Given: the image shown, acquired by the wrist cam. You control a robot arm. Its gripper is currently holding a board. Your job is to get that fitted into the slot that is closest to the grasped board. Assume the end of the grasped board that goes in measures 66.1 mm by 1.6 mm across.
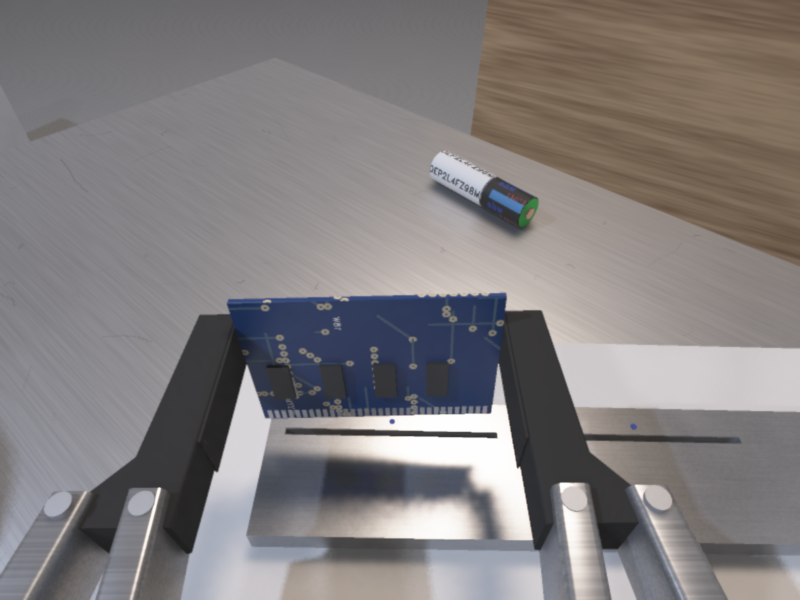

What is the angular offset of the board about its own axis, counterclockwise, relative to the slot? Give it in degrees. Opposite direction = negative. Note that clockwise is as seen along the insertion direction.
0
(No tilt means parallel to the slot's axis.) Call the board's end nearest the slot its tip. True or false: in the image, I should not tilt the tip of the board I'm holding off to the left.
False
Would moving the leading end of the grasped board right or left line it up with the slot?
Right
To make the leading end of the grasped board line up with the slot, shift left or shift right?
Right
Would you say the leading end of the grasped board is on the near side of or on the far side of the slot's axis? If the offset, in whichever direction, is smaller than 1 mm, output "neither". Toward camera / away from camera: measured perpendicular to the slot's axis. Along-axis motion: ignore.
Near side
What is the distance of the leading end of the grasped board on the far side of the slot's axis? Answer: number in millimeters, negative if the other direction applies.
-2
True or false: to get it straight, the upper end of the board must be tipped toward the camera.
True
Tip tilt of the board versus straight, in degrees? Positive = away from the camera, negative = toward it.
-5°
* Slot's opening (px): x=391, y=433
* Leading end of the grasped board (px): x=378, y=414
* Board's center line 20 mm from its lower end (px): x=373, y=368
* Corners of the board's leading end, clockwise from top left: x=270, y=414, x=486, y=410, x=487, y=414, x=269, y=419
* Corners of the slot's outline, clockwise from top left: x=288, y=428, x=494, y=432, x=495, y=438, x=287, y=434
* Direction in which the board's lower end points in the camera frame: [0.03, 0.76, 0.65]
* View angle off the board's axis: 37 degrees
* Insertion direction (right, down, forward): [-0.03, 0.71, 0.71]
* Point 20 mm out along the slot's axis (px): x=392, y=396
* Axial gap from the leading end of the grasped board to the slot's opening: 14 mm
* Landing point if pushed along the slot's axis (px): x=378, y=438
